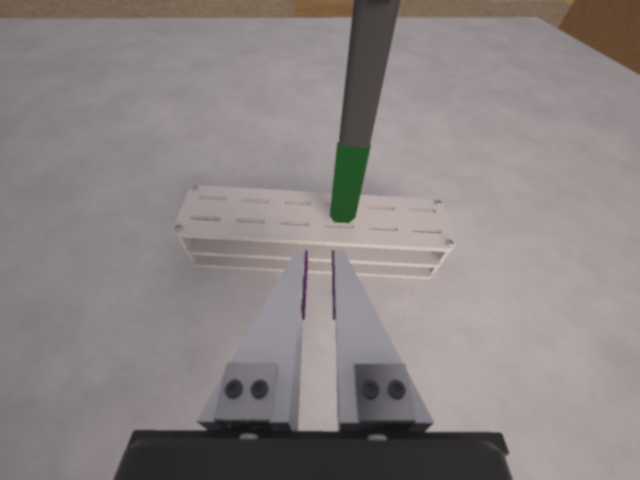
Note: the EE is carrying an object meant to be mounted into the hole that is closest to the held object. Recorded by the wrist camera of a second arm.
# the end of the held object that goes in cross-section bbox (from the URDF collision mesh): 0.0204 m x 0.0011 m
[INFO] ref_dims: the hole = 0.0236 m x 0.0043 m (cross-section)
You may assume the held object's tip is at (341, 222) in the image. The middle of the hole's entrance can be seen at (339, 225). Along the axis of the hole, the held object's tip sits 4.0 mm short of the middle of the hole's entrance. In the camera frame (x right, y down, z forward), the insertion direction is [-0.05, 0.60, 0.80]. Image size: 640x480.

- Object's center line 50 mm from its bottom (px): (349, 174)
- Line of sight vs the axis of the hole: 40°
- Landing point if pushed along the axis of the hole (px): (341, 225)
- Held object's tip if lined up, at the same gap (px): (339, 222)

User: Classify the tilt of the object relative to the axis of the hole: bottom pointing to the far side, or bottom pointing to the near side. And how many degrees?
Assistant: 0°

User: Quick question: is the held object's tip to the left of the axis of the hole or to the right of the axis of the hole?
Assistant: Right

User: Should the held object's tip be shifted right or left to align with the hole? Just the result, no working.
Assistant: Left

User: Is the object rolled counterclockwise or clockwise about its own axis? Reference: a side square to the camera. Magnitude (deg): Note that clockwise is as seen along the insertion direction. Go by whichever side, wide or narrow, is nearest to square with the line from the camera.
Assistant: Counterclockwise, 7°
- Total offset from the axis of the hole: 2 mm
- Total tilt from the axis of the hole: 0°
